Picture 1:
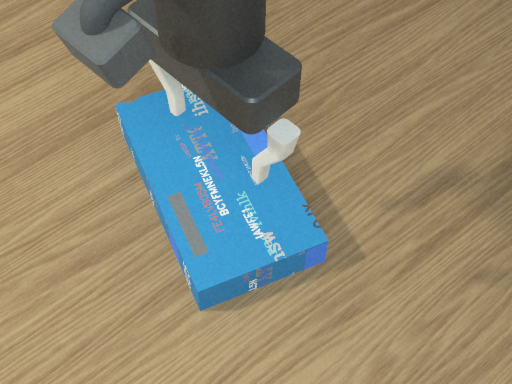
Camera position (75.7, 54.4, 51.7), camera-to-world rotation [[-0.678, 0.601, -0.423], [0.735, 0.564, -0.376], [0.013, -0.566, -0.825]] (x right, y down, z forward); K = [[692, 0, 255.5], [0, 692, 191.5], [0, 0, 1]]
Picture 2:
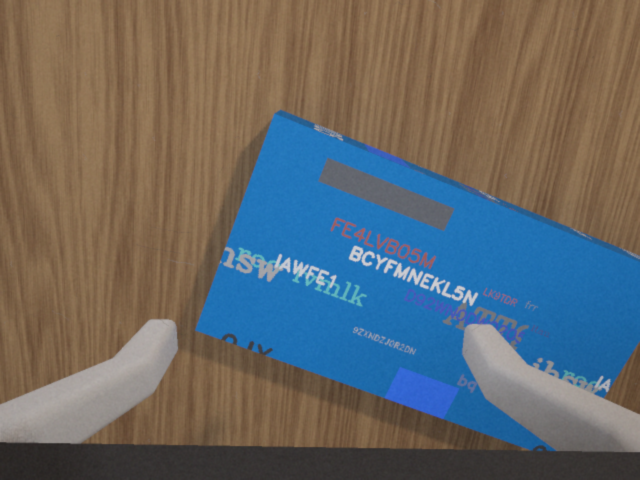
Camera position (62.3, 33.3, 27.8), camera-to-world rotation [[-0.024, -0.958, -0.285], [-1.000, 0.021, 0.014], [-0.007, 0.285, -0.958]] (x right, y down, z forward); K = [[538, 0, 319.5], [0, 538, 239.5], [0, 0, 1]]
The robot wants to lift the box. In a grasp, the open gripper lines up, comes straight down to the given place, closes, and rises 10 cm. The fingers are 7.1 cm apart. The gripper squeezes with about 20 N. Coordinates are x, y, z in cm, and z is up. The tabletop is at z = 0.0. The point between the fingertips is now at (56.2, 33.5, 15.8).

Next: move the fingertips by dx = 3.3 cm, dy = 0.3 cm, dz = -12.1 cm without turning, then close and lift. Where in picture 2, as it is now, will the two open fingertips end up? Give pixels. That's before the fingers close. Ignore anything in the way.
(233, 146) and (392, 148)

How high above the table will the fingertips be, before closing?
3.7 cm

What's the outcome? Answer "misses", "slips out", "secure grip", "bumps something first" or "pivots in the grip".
misses

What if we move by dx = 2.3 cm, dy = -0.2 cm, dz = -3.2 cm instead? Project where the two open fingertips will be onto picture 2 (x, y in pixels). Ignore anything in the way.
(203, 216) and (446, 219)

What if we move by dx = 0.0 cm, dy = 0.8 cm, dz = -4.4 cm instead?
(188, 276) and (406, 279)

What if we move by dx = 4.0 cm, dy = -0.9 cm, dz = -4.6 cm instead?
(232, 150) and (463, 153)

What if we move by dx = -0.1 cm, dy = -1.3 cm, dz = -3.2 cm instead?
(248, 292) and (480, 295)

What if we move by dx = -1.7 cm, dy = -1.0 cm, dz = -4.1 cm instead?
(244, 325) and (459, 328)

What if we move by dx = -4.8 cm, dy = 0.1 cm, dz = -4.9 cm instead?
(224, 396) and (421, 399)

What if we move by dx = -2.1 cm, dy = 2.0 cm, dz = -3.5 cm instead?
(151, 346) and (371, 350)
